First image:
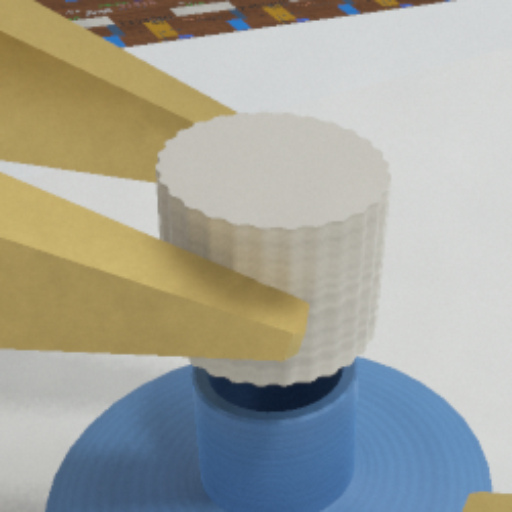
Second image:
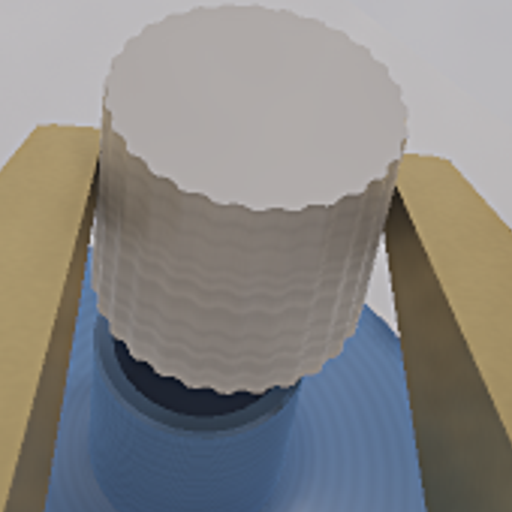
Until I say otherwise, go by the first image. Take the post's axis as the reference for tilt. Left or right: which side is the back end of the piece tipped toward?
Right

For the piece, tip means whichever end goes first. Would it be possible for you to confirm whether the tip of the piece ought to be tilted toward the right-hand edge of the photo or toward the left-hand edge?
It ought to be tilted toward the right-hand edge.

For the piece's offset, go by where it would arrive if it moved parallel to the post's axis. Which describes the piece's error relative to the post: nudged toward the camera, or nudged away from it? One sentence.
It's nudged toward the camera.
